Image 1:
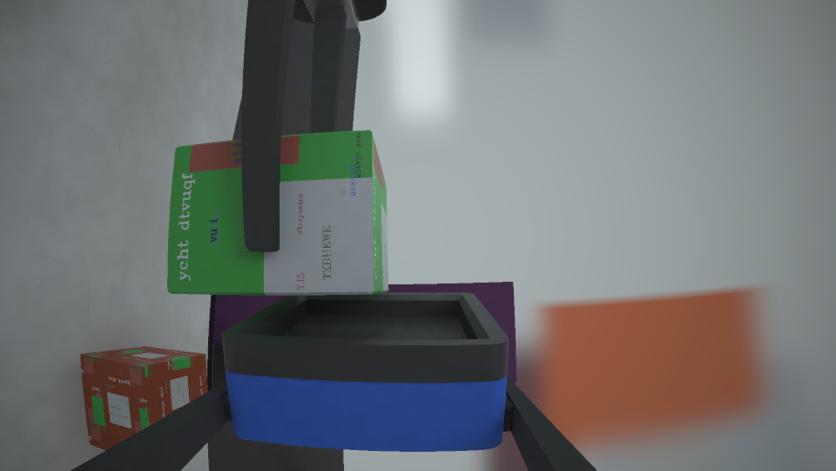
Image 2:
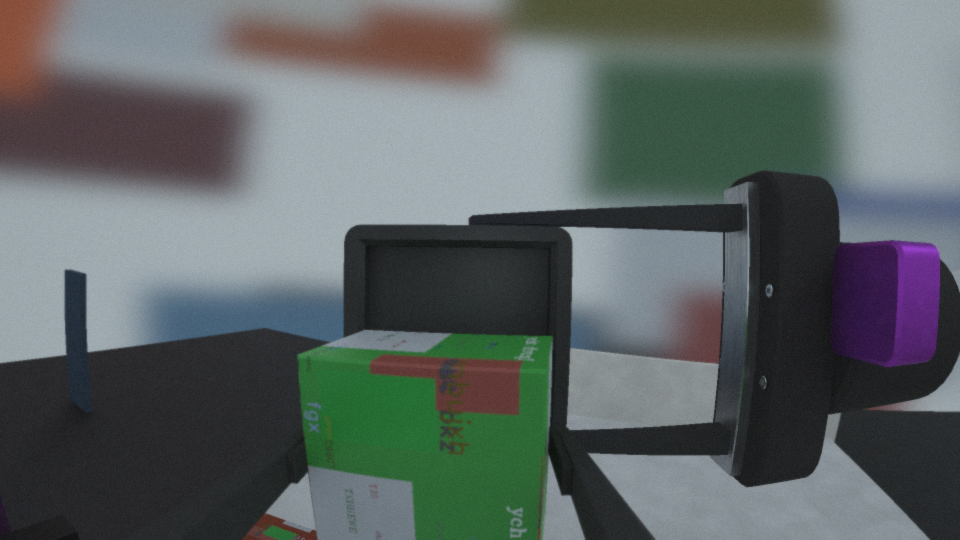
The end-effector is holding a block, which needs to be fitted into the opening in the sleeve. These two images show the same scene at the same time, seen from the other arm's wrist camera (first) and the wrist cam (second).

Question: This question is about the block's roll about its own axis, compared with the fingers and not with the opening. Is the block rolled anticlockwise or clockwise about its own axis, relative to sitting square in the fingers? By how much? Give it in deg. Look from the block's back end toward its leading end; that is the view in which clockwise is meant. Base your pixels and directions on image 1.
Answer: 0°
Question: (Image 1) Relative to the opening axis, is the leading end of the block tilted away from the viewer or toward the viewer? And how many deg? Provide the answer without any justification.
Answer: Toward, 9°
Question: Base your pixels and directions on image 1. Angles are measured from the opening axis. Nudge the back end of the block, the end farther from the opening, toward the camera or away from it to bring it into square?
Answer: Toward the camera
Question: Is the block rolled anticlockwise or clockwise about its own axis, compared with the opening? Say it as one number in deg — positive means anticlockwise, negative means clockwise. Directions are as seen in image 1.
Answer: +1
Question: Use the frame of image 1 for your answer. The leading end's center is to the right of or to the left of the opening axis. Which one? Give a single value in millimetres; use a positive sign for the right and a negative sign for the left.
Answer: -25.8
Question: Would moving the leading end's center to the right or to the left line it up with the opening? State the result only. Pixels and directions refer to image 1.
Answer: Right
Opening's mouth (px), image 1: (372,311)
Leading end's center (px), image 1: (293,293)
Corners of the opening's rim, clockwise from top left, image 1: (248,331), (306,294), (458,295), (480,336)
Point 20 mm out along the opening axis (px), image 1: (372,249)
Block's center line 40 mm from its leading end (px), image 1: (294,174)
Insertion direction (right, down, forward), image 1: [0.00, 1.00, 0.03]
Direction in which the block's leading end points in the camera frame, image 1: [0.03, 0.99, -0.12]
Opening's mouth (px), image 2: (455,341)
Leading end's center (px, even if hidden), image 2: (456,424)
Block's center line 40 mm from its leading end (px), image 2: (419,479)
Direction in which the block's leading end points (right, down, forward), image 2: [0.17, -0.03, 0.98]
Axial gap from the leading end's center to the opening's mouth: 5.4 mm
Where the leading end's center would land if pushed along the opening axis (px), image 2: (457,419)
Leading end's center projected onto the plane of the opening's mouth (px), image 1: (294,310)
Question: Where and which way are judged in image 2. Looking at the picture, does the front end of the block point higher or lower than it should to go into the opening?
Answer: higher
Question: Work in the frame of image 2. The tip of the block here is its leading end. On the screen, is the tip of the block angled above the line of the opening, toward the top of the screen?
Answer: Yes
